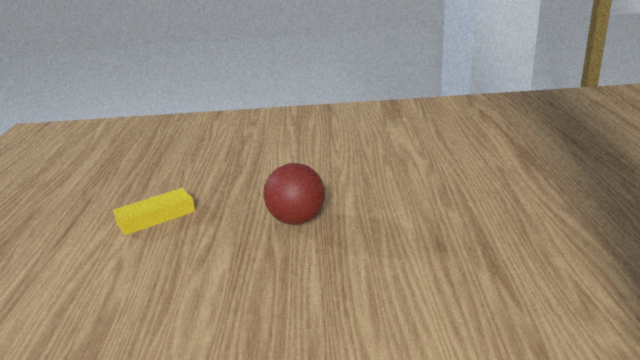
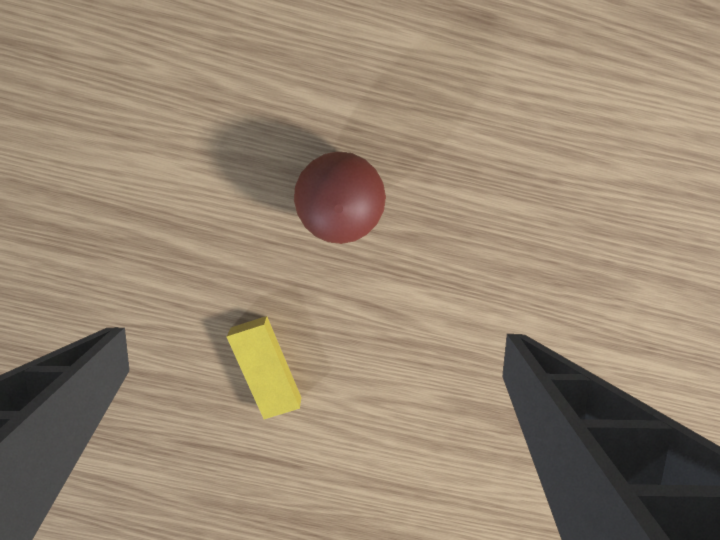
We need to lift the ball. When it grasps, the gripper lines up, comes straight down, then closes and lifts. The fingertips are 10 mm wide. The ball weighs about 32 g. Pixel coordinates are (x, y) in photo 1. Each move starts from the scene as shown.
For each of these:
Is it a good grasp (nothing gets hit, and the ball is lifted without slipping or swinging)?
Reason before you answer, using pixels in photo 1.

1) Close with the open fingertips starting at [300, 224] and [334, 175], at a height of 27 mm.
Way in: clear.
The fingers overlap it by 10 mm from their tips.
They only catch its edge, so the first finger pushes it aside.
Answer: No

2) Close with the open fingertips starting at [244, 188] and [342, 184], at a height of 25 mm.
Way in: clear.
The fingers overlap it by 21 mm from their tips.
Width at the pads: 44 mm
Once gripped, the pads press on it about 15° from head-on.
Weight: about 32 g
Center of mass: [294, 193], 10 mm horizontally from the middle of where it's gripped
The pads can hold that.
Answer: Yes

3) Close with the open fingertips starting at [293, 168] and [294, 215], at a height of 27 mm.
Way in: clear.
The fingers overlap it by 20 mm from their tips.
Width at the pads: 45 mm
Once gripped, the pads press on it about 10° from head-on.
Weight: about 32 g
Center of mass: [294, 193], 1 mm horizontally from the middle of where it's gripped
The pads can hold that.
Answer: Yes
